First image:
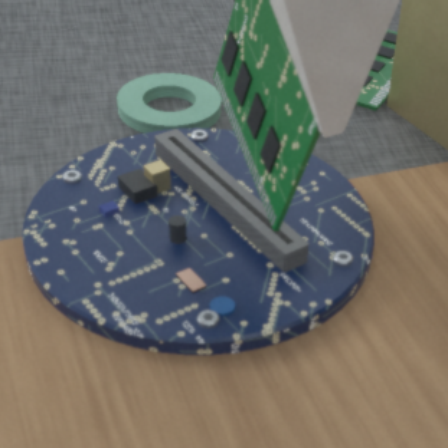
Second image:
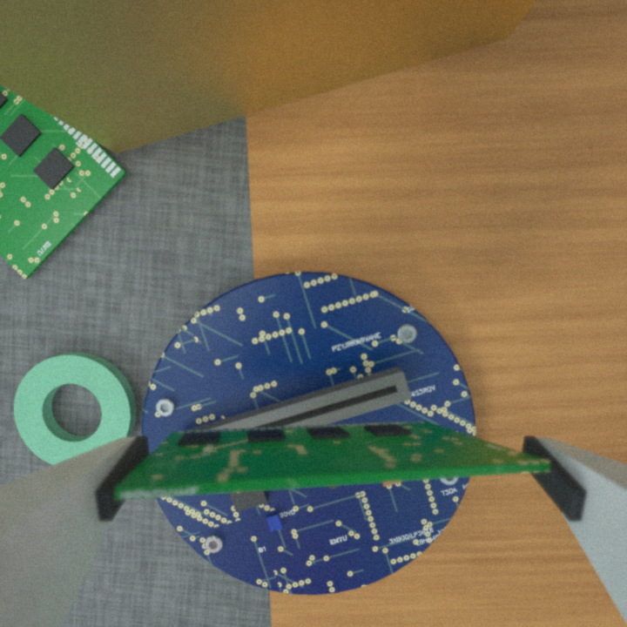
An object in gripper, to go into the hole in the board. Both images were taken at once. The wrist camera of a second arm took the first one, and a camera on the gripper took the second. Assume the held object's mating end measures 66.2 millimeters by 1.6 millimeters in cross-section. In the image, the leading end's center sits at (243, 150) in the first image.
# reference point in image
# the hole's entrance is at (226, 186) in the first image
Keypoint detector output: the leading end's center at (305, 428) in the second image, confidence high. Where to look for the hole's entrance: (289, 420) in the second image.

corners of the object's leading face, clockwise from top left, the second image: (178, 430), (420, 420), (420, 426), (178, 437)
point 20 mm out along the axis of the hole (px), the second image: (284, 448)
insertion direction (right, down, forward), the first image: [-0.09, 0.70, 0.71]
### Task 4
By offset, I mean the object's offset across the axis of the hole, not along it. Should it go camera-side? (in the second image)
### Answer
No.
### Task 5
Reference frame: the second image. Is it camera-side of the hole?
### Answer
Yes.
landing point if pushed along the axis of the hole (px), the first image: (243, 194)
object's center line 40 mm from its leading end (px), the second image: (340, 466)
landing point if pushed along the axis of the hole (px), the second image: (307, 408)
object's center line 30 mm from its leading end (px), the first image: (272, 66)
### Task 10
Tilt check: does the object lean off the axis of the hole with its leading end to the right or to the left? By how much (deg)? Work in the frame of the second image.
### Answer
left, 8 degrees
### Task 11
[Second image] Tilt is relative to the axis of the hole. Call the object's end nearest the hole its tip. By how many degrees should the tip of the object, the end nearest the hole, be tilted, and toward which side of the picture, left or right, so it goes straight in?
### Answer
8° to the right
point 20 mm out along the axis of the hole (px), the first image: (226, 130)
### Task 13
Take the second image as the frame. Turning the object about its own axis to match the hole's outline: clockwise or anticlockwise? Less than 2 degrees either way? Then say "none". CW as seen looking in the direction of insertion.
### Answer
anticlockwise
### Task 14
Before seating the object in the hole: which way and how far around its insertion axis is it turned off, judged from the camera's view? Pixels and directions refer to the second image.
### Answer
clockwise 17°
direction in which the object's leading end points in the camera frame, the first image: [-0.35, 0.59, 0.73]
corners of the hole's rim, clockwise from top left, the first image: (168, 138), (174, 136), (293, 240), (286, 243)
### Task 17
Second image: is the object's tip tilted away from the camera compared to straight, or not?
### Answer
yes
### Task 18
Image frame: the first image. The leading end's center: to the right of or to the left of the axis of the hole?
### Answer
right
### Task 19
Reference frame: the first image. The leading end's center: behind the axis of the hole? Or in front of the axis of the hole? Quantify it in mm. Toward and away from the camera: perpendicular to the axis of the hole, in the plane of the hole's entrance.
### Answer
in front, 4.0 mm
